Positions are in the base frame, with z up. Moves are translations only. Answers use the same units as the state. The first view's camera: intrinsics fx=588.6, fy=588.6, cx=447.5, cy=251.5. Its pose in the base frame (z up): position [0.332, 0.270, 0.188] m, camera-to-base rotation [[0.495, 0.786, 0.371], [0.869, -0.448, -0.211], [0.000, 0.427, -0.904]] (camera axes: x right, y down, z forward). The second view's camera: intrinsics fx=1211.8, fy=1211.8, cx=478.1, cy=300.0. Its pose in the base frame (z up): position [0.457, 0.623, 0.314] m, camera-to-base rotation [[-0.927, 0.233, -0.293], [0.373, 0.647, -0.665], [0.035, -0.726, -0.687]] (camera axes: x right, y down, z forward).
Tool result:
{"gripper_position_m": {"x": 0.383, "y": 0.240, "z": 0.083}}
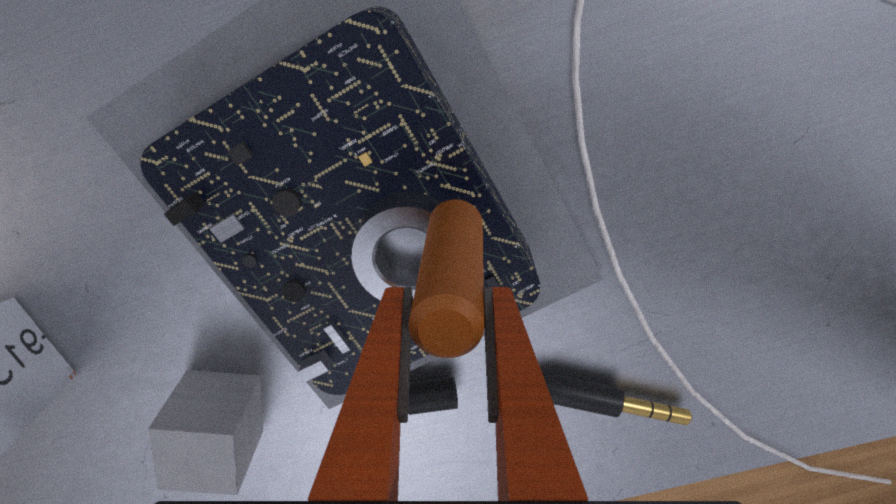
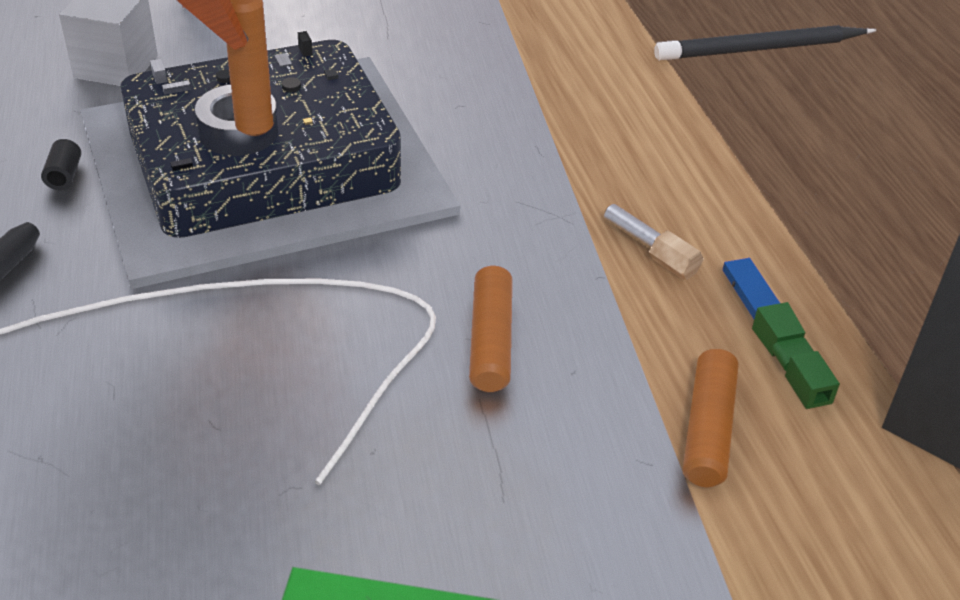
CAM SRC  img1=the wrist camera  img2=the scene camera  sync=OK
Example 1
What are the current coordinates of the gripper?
{"x": 0.383, "y": 0.240, "z": 0.083}
